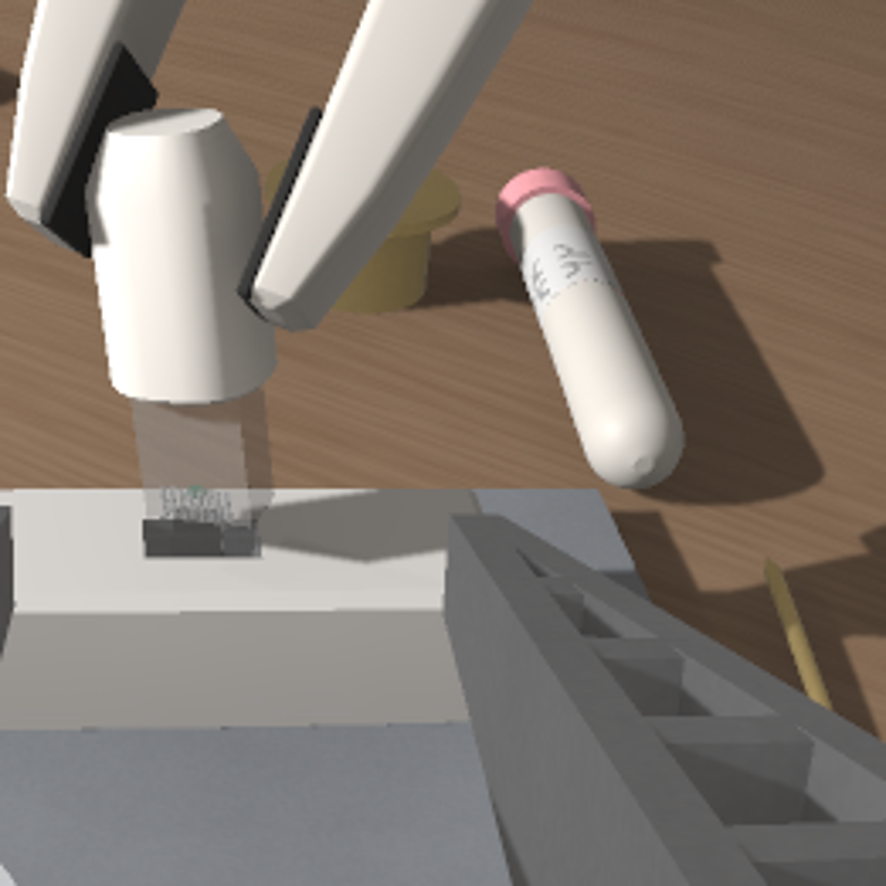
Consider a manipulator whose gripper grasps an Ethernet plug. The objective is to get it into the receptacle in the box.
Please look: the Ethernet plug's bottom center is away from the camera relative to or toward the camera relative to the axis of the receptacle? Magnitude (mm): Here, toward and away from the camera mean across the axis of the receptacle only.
Toward, 1.3 mm
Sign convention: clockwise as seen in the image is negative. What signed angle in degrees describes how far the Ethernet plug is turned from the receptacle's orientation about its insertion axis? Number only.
-26.1
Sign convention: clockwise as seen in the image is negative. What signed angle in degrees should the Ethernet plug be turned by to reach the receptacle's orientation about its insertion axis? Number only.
26.1
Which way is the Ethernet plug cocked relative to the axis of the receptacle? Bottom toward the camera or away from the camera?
Toward
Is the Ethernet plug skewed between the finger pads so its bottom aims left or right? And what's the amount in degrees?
Right, 18.9 degrees
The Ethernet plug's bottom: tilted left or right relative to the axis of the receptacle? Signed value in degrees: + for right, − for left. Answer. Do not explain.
8.6
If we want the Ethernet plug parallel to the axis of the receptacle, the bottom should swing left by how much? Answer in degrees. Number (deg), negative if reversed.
8.6
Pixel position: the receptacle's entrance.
x=201, y=538
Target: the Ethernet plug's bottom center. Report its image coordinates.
x=211, y=508
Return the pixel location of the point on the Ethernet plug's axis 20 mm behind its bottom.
x=189, y=329
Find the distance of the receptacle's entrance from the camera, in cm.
17.0 cm
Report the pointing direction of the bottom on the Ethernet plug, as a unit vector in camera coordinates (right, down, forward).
[0.10, 0.87, 0.47]
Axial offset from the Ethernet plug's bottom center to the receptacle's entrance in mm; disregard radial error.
4.7 mm
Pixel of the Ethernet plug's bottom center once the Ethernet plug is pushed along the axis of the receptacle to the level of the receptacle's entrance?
x=209, y=546
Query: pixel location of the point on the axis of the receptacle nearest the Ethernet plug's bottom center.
x=203, y=501
